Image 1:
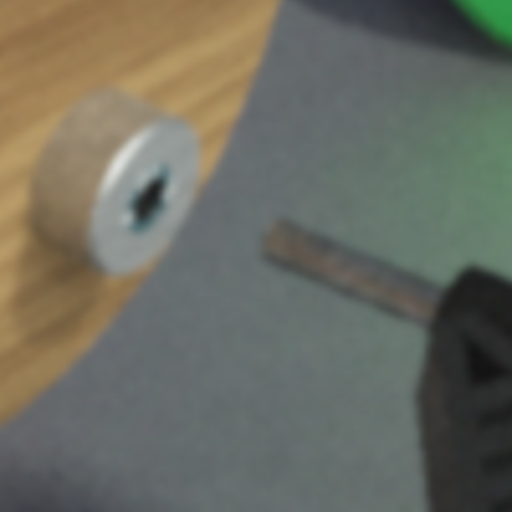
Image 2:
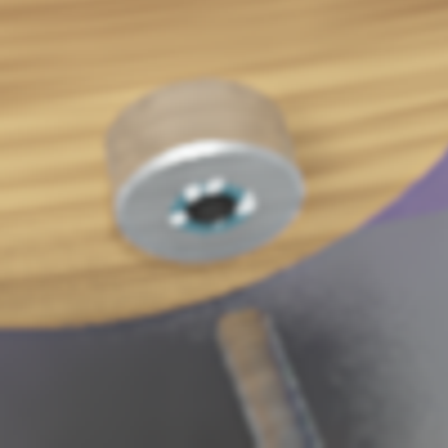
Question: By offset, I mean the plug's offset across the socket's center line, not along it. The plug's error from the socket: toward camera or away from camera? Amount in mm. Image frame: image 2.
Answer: Toward camera, 2 mm.
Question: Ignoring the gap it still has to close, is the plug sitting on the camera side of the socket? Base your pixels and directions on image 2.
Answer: Yes
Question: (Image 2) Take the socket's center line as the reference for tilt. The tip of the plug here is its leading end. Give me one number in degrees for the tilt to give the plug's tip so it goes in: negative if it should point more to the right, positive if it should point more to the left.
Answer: -6.1°
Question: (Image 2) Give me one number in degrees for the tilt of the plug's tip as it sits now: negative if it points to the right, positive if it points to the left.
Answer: +6.1°
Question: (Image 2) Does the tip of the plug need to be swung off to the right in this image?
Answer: Yes.
